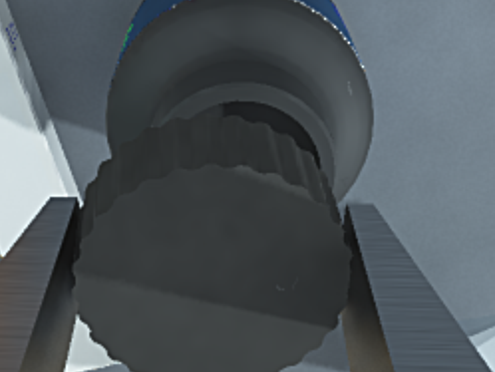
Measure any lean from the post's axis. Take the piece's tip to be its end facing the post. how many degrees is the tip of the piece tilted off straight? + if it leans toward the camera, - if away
+6°
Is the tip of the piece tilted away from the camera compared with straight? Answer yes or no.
no
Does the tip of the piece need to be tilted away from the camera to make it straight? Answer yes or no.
yes
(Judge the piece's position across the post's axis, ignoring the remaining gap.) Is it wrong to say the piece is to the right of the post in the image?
Yes
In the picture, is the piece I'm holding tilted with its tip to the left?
Yes
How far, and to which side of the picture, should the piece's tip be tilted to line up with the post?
4° to the right
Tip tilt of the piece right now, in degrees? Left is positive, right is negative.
+4°
